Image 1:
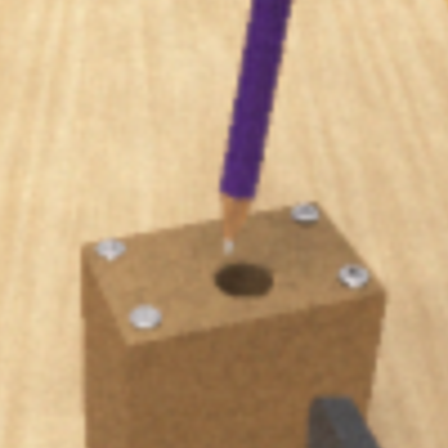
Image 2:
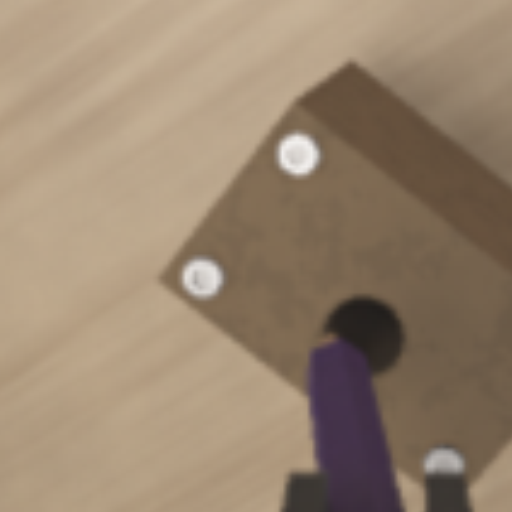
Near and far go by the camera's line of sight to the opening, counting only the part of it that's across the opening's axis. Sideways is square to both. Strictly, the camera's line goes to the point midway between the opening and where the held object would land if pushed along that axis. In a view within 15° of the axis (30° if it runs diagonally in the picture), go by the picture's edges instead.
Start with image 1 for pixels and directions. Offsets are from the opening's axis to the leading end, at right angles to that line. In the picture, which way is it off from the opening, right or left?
left
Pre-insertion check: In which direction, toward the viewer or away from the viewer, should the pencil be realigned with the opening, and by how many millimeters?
Away from the viewer, 2.2 mm
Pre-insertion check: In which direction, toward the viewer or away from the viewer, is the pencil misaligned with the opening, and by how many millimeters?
Toward the viewer, 2.2 mm
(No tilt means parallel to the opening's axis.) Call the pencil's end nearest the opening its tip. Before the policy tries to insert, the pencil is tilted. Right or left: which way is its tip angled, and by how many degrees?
Left, 6 degrees
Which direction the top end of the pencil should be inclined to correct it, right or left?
It should be inclined to the left.
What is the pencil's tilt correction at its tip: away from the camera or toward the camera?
The tip needs 10° away from the camera.
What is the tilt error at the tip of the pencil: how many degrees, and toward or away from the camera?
10° toward the camera
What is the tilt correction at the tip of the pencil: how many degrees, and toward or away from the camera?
10° away from the camera
